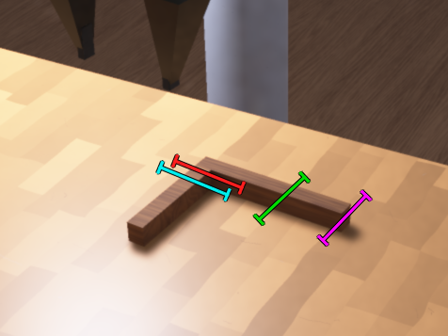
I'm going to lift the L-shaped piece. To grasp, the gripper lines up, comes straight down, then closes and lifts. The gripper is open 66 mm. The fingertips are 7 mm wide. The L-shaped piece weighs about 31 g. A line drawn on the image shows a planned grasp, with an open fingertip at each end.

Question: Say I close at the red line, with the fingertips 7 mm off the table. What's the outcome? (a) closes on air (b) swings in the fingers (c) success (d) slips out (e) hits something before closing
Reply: e
